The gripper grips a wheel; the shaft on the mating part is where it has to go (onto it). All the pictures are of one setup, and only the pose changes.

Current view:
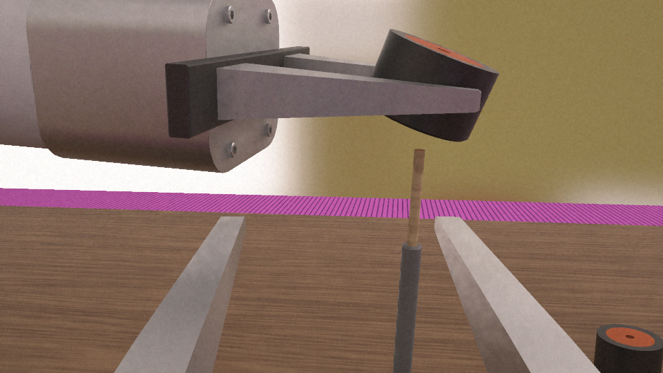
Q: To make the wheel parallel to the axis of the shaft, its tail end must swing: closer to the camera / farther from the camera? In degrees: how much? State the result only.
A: farther, 2°
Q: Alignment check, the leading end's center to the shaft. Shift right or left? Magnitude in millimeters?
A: right, 2.2 mm
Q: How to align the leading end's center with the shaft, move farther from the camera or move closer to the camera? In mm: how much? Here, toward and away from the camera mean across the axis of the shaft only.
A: farther, 0.6 mm

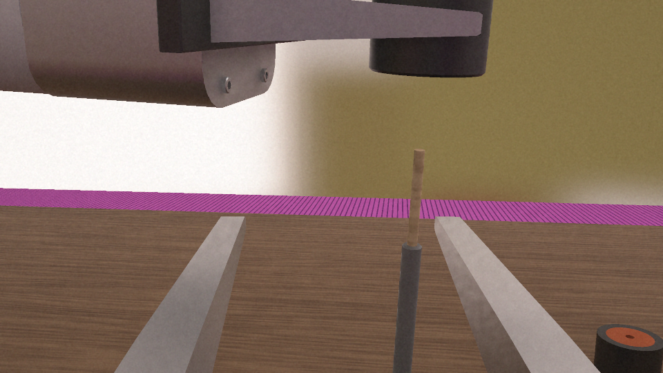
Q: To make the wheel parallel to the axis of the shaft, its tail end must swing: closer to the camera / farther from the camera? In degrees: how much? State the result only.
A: 0°
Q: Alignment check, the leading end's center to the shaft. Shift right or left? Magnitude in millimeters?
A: 0.0 mm
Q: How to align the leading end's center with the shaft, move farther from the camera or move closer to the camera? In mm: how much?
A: 0.0 mm

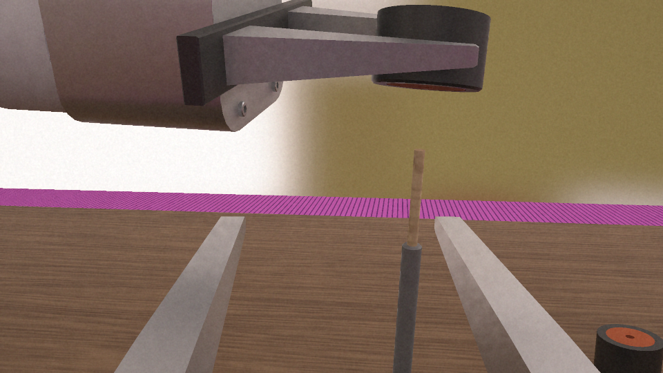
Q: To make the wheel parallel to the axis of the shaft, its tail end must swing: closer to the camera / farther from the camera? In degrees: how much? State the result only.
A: closer, 9°
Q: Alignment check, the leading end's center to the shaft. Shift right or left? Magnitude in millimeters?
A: left, 0.3 mm
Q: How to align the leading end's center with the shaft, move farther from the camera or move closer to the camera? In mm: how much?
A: closer, 6.4 mm

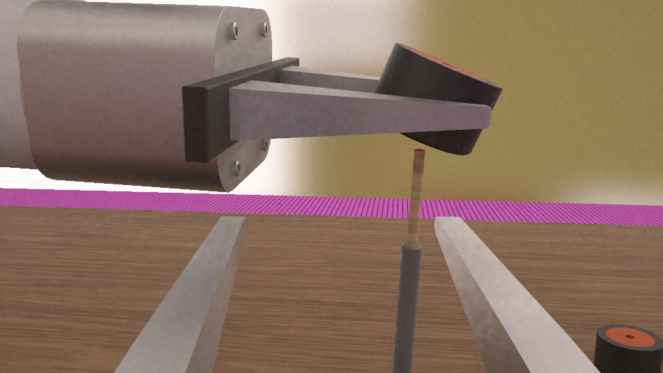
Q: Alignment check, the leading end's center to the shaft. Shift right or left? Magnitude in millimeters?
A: right, 0.9 mm
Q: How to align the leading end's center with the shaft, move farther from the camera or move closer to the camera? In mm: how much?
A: farther, 0.9 mm

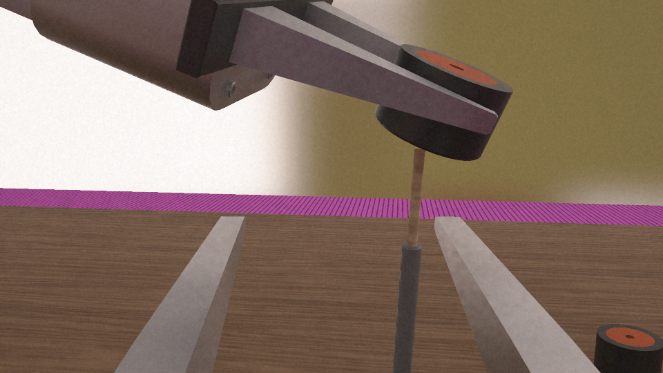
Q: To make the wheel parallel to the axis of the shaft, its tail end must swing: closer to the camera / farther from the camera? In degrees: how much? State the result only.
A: farther, 5°
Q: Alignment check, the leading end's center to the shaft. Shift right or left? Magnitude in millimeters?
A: left, 1.7 mm
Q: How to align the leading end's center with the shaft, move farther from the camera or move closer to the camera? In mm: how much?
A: farther, 4.2 mm

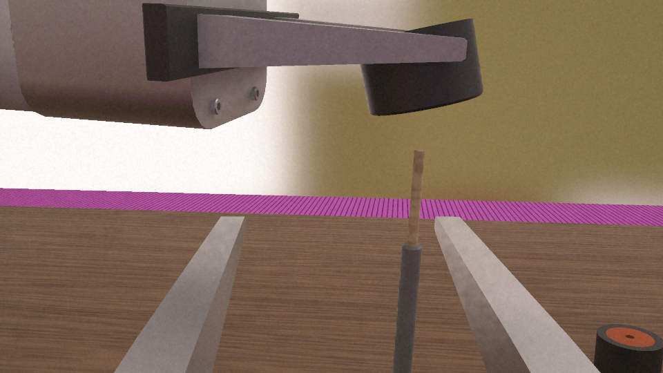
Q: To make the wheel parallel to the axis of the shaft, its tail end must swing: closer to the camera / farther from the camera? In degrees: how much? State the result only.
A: closer, 2°
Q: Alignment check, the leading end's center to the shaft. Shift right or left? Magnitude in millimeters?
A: left, 0.7 mm
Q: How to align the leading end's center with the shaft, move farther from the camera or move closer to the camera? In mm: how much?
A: farther, 1.2 mm

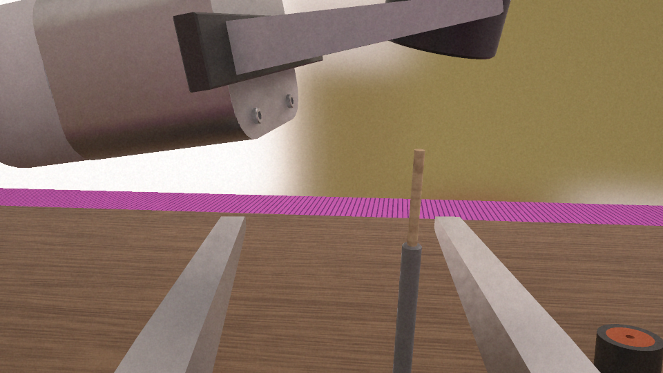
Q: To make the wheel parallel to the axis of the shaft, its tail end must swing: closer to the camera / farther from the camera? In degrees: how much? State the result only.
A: farther, 5°
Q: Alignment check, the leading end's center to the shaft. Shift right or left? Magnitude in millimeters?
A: left, 2.4 mm
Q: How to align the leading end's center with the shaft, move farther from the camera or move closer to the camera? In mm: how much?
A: farther, 0.1 mm

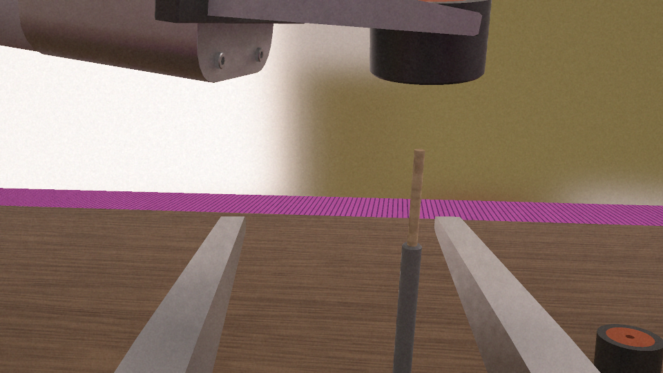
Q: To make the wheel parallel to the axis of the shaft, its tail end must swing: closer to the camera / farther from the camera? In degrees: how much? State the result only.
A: farther, 7°
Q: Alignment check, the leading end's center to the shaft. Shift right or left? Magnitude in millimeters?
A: 0.0 mm
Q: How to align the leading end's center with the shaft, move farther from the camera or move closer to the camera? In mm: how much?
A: closer, 2.4 mm
